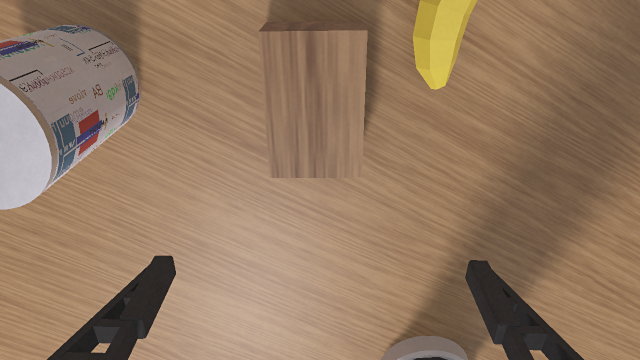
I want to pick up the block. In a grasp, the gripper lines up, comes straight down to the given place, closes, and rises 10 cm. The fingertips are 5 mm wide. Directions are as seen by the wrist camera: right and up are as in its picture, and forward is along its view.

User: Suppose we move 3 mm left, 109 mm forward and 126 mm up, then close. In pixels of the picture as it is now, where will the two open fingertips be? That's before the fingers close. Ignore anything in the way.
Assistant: (233, 16) and (397, 18)

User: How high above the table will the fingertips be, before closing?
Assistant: 21 mm

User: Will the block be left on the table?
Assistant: Yes
